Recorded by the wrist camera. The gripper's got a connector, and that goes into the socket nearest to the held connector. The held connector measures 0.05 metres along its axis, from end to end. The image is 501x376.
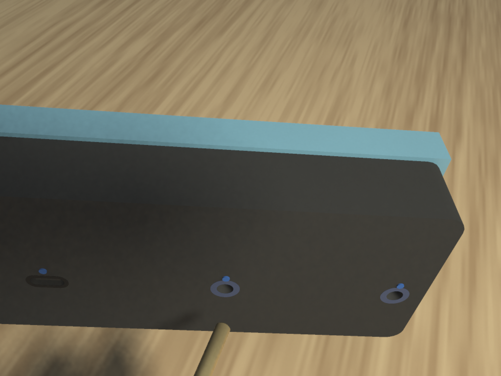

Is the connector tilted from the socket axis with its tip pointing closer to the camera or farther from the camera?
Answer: Farther
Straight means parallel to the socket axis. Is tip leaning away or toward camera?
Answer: away
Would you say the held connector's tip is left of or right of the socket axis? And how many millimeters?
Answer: 0.0 mm
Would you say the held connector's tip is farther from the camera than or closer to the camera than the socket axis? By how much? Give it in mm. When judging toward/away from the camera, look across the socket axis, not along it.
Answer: 0.0 mm
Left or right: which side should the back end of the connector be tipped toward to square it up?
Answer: Right
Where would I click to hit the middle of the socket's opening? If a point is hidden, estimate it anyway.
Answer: (225, 288)
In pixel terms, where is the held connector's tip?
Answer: (223, 326)
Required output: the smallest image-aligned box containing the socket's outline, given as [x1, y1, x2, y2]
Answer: [216, 284, 233, 293]
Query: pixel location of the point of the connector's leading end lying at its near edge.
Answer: (224, 322)
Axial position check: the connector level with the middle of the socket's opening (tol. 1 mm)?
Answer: No
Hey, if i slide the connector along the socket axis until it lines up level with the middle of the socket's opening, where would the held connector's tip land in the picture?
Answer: (225, 288)
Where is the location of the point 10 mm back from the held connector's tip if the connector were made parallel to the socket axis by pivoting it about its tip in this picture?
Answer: (222, 362)
